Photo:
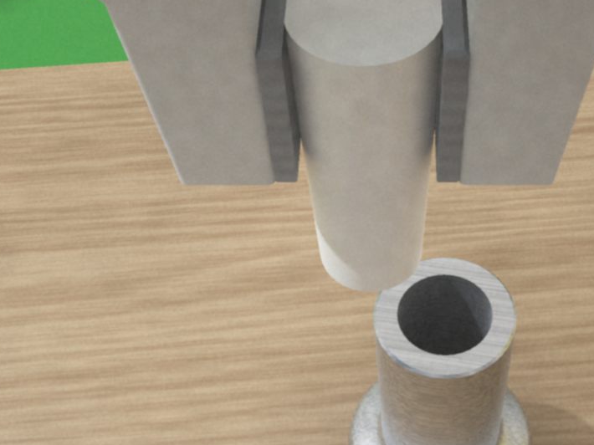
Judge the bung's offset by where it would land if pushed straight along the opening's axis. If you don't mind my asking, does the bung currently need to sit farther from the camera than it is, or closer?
farther
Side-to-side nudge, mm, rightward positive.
9.6 mm
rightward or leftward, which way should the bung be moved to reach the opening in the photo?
rightward
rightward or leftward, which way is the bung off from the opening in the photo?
leftward
